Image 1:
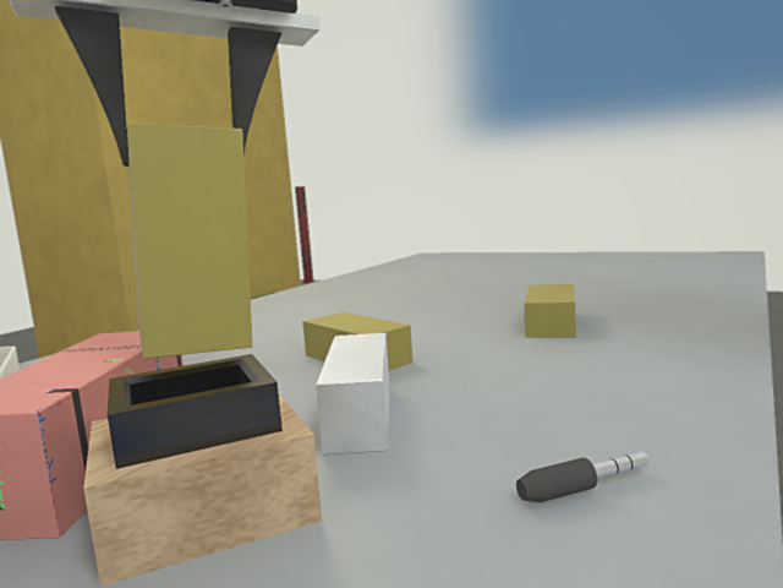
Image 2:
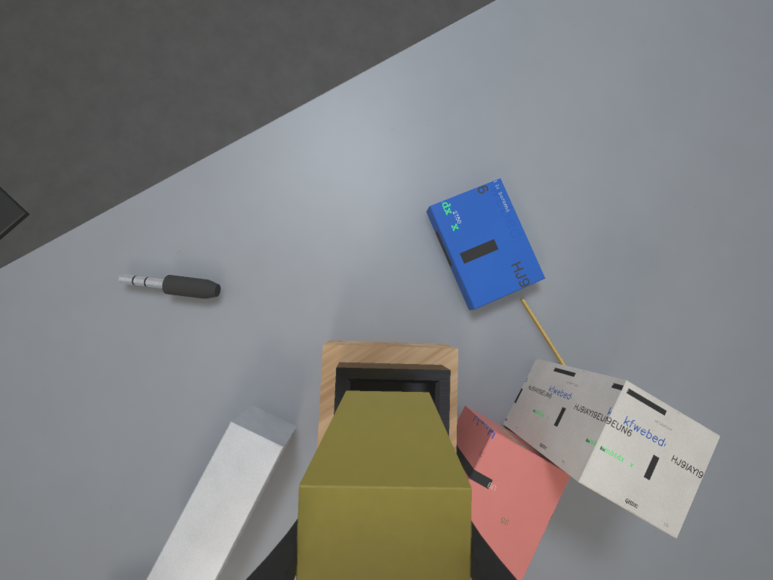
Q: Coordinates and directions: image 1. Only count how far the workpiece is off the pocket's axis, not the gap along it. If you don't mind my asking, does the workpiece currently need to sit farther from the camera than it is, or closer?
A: farther
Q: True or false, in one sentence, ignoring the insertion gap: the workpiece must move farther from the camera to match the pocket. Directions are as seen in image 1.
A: True, it must move farther from the camera.
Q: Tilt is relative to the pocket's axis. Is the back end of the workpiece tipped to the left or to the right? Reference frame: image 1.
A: right
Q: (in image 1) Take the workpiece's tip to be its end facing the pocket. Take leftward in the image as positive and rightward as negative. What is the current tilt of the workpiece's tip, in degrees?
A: 4°
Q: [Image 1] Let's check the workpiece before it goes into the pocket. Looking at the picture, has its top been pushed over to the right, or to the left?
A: Right
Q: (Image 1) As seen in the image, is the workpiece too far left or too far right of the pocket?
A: Too far right
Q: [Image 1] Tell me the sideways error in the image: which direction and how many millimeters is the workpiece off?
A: Right, 4.0 mm
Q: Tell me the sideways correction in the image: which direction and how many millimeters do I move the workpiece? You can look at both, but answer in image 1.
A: Left, 4.0 mm
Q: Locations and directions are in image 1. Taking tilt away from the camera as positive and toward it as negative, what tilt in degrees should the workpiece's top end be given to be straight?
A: -3°
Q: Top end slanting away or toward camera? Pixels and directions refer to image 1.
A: away
